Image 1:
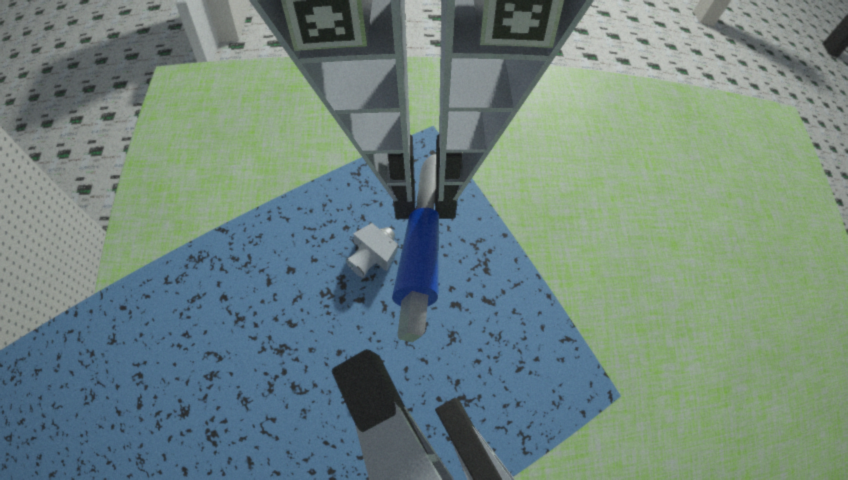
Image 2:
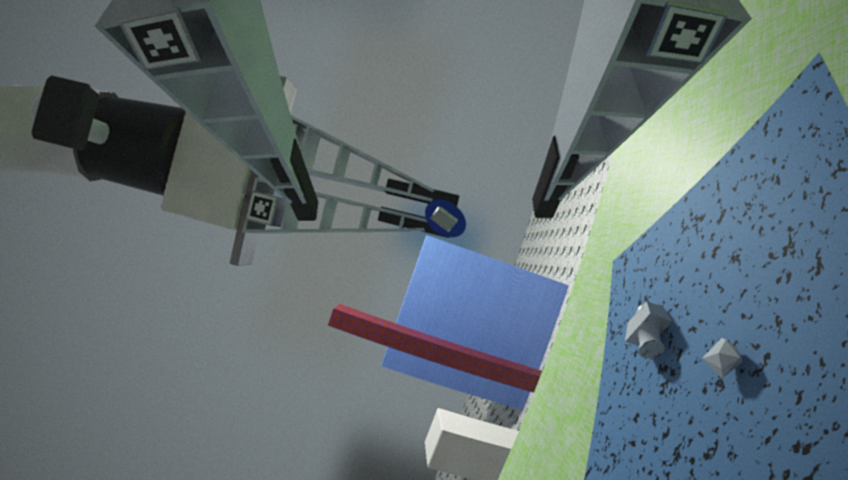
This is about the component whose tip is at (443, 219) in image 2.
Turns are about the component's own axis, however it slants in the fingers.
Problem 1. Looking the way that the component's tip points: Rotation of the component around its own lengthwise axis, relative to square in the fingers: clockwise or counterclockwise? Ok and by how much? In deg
Counterclockwise, 23°
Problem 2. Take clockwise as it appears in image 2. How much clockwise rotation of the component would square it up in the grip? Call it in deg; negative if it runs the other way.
-23
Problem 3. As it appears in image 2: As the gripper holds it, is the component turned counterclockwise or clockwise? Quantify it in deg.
Clockwise, 23°
